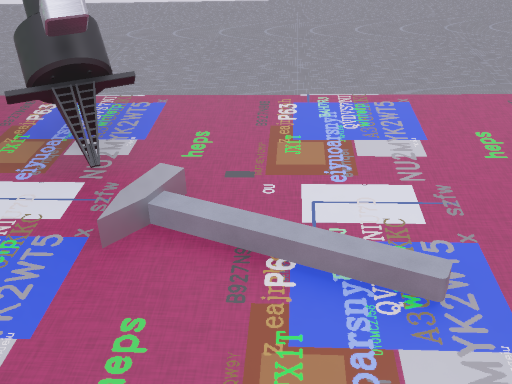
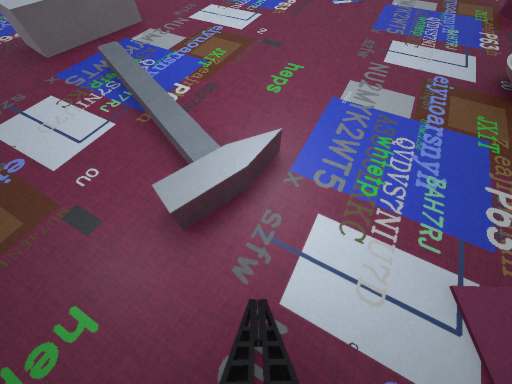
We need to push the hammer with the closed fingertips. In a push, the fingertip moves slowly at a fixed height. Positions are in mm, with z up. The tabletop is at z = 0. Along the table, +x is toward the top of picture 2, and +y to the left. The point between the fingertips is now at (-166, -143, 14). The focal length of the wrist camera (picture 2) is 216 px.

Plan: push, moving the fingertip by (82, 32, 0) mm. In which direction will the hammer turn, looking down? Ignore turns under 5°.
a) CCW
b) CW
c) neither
c
